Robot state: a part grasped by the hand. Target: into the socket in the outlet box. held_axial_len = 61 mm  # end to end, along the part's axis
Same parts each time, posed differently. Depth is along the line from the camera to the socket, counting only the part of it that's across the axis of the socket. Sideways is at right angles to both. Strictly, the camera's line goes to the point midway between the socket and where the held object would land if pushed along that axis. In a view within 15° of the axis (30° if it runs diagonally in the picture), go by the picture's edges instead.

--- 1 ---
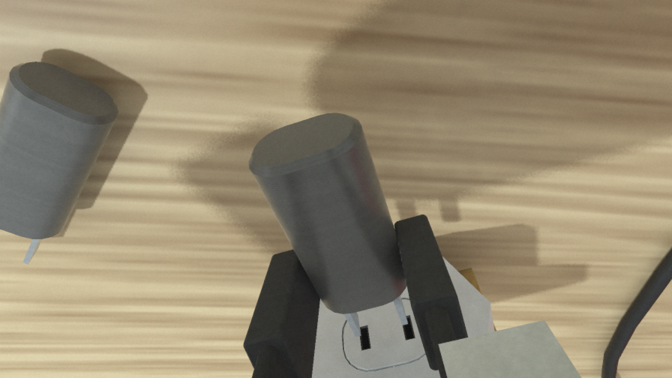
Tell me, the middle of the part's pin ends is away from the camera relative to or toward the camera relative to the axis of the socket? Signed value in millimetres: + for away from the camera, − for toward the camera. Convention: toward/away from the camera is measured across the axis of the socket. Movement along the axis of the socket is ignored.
-2.3

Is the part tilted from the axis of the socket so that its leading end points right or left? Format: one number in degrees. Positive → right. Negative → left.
0
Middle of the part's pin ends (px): (380, 321)
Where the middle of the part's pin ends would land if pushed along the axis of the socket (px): (388, 339)
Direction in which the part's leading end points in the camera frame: [0.30, 0.73, 0.61]
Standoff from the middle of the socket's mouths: 9.5 mm

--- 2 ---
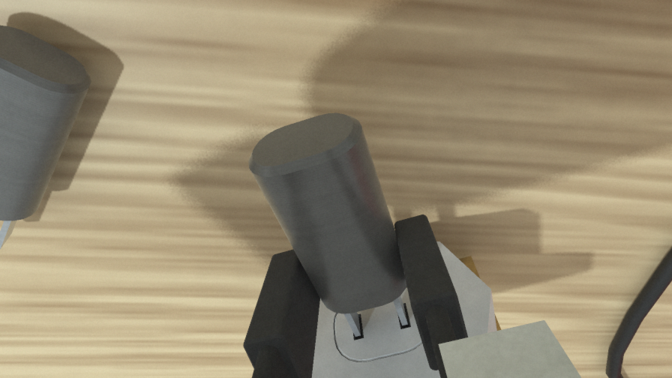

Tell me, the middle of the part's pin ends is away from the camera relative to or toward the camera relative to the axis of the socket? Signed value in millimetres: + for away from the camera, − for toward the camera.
0.0

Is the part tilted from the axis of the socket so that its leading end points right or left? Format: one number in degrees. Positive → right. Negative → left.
0
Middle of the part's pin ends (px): (380, 321)
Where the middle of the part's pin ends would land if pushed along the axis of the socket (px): (380, 321)
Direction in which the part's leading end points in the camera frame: [0.30, 0.73, 0.61]
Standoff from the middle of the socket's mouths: 0.2 mm

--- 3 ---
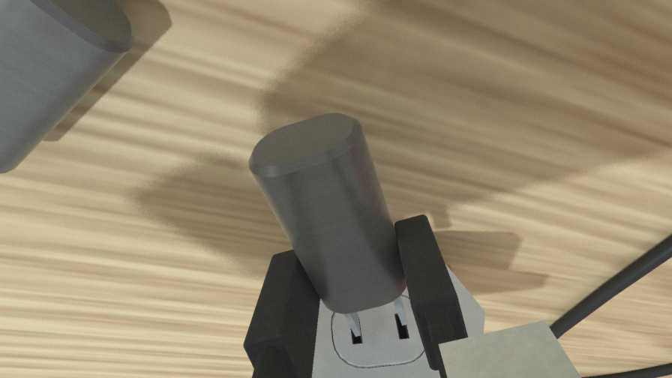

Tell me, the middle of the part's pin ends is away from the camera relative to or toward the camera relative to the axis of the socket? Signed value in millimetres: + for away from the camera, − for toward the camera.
0.0

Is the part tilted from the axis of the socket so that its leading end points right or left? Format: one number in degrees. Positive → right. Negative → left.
16
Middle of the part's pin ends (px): (380, 321)
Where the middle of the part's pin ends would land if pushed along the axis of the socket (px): (379, 328)
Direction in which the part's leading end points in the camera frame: [0.30, 0.73, 0.61]
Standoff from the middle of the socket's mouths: 4.2 mm

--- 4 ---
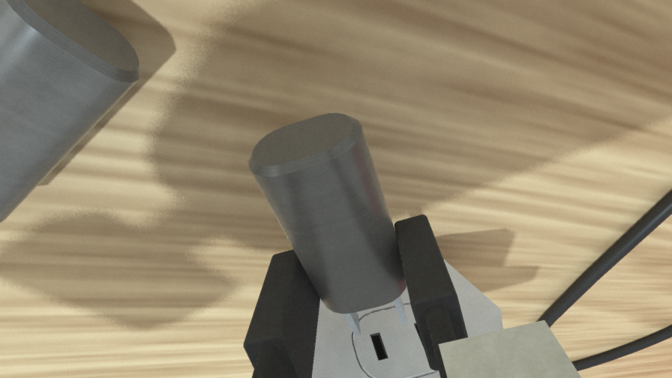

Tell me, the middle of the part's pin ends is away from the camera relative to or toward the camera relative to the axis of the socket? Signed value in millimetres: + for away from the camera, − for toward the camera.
1.9

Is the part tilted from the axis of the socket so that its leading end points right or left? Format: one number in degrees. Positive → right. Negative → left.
16
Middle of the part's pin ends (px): (380, 321)
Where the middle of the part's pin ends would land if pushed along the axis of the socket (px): (379, 330)
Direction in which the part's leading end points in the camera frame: [0.30, 0.73, 0.61]
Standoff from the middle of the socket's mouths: 5.1 mm

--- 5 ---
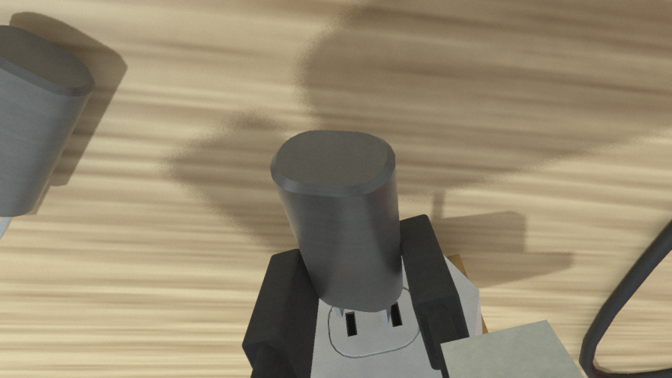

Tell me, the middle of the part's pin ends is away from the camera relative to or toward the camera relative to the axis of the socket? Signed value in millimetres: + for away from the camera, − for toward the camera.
0.9

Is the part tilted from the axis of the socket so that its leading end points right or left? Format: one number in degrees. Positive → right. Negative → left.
-4
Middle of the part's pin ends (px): (364, 310)
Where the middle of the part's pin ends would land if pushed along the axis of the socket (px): (367, 318)
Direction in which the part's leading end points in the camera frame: [0.15, 0.64, 0.75]
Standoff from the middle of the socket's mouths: 3.9 mm

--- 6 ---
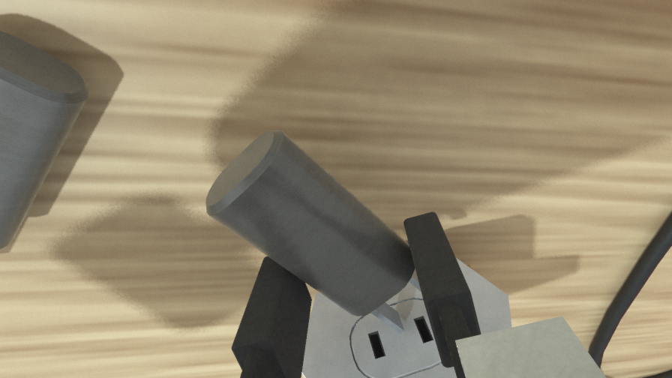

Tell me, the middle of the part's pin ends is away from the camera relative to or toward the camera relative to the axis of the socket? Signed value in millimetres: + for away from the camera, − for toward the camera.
4.1

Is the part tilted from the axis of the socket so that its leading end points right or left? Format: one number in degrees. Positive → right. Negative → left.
27
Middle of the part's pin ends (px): (418, 310)
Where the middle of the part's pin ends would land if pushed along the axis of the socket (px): (420, 317)
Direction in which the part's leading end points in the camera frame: [0.67, 0.58, 0.47]
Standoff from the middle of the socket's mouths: 3.4 mm

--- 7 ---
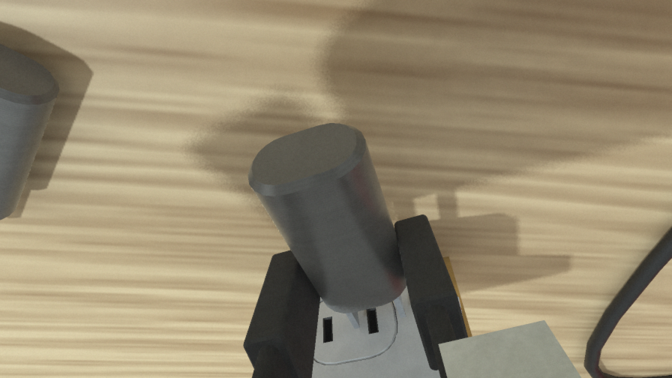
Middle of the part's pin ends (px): (378, 312)
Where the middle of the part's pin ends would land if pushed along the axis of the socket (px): (379, 314)
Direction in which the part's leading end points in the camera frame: [0.29, 0.66, 0.70]
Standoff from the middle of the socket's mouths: 0.9 mm
